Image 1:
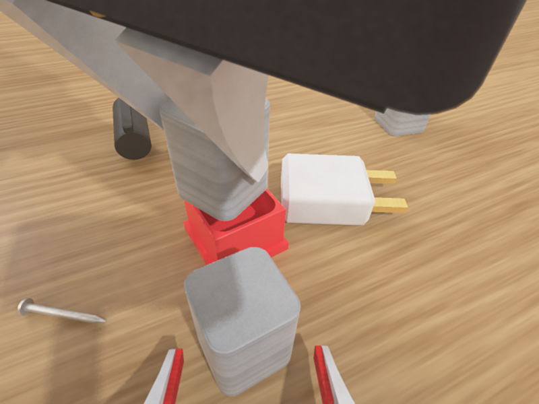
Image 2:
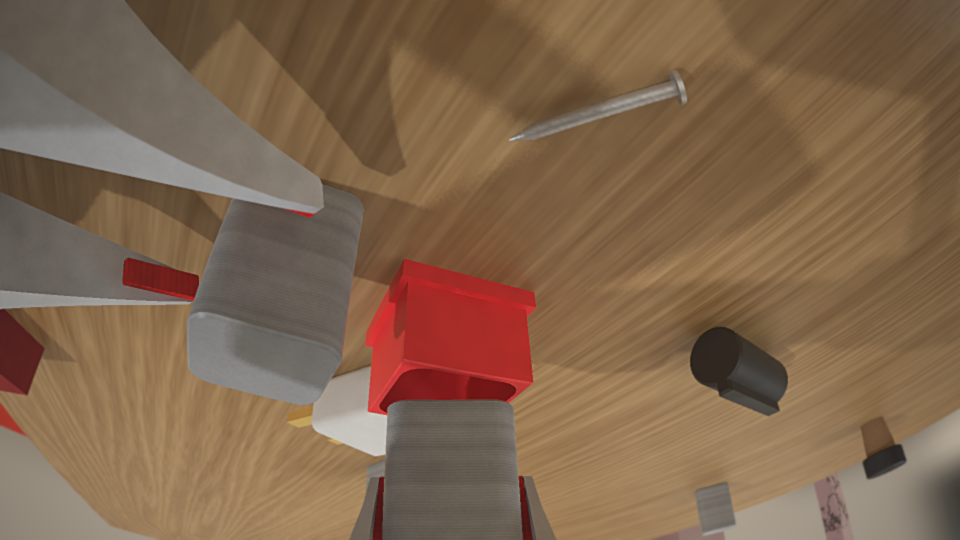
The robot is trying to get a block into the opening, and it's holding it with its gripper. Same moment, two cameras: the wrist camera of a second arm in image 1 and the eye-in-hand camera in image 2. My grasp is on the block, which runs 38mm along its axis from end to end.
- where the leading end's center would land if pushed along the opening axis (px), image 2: [450, 394]
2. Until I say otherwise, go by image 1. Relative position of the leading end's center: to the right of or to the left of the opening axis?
left
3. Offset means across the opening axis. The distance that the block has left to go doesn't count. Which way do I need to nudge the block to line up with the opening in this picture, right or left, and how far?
Right, 4 mm
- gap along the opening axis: 8 mm
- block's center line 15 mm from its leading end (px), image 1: [220, 160]
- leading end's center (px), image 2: [450, 422]
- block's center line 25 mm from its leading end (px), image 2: [452, 523]
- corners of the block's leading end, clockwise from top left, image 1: [175, 193], [220, 160], [269, 185], [227, 224]
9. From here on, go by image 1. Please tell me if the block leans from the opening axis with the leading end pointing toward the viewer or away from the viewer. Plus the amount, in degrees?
0°
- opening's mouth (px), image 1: [232, 199]
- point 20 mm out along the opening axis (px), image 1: [230, 162]
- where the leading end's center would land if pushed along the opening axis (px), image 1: [224, 202]
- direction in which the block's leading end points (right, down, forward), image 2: [-0.03, -0.78, 0.63]
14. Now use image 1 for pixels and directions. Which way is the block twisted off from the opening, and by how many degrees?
Counterclockwise, 22°
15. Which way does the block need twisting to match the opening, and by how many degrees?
Clockwise, 22°
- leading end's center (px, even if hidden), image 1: [223, 189]
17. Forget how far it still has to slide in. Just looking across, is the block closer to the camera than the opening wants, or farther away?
closer
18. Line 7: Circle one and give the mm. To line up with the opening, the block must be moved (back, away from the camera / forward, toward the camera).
Back, away from the camera, 2 mm
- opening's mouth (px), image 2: [445, 400]
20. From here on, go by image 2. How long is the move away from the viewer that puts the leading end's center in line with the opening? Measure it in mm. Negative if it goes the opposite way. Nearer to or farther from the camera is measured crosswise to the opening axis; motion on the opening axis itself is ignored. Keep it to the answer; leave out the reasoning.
4
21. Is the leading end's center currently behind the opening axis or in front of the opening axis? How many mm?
in front, 4 mm
